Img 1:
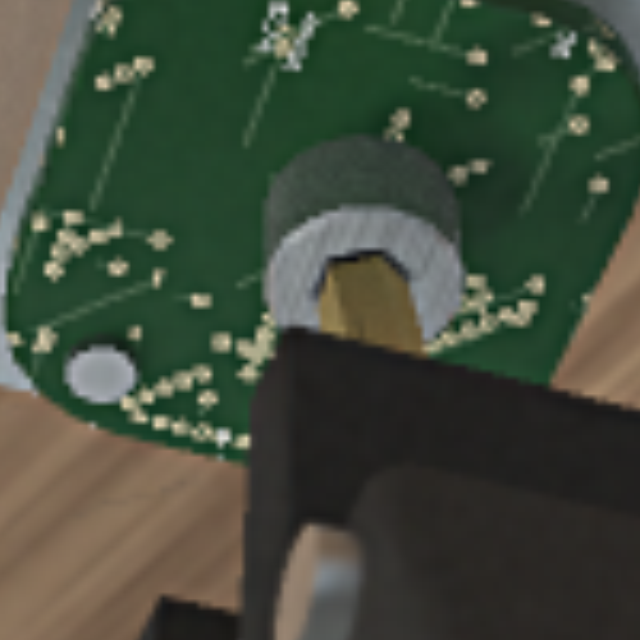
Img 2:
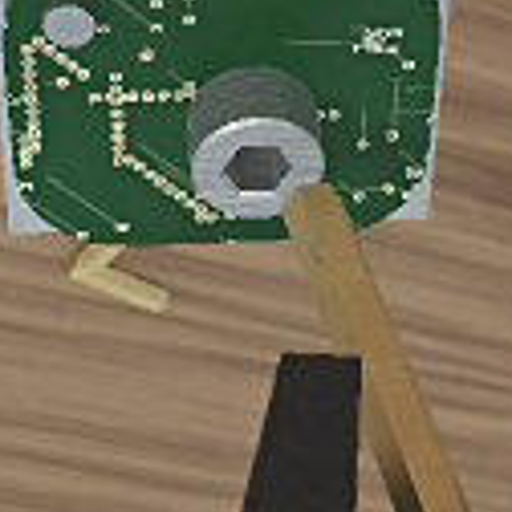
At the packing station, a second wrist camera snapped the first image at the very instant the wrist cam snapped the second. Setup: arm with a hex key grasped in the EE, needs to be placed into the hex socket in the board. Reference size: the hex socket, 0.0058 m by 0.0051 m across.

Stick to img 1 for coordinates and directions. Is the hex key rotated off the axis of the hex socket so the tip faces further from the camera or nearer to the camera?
further
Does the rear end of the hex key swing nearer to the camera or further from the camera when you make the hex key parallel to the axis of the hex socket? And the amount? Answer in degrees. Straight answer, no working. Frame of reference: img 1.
further, 9 deg
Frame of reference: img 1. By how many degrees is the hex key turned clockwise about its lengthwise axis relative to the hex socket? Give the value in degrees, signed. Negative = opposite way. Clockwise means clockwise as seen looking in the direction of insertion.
0
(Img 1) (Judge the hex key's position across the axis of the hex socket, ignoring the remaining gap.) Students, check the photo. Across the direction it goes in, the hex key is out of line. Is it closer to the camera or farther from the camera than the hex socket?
Closer
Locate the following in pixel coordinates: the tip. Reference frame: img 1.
[362, 294]
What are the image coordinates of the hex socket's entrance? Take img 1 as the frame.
[364, 290]
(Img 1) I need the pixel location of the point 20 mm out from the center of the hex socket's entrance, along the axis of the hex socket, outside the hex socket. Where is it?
[376, 530]
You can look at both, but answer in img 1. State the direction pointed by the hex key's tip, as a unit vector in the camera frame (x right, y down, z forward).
[-0.10, -0.41, 0.91]
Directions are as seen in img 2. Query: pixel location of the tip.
[310, 201]
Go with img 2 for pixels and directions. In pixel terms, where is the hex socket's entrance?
[258, 172]
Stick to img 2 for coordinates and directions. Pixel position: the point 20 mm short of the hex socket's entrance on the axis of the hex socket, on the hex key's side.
[275, 344]
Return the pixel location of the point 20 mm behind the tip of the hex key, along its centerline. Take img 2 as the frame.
[381, 381]
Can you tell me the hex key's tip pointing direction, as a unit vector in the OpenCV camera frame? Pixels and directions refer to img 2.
[-0.29, -0.66, 0.69]
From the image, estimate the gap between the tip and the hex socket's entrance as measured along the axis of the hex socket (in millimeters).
6 mm
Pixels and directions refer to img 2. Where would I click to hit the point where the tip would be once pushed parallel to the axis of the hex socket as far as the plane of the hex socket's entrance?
[304, 156]
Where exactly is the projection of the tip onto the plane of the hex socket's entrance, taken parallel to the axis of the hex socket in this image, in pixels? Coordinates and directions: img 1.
[359, 232]
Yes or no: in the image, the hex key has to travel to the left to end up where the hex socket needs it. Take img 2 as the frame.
Yes
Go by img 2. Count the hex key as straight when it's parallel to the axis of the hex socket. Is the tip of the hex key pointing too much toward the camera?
Yes
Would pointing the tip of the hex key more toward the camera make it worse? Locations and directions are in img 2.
Yes
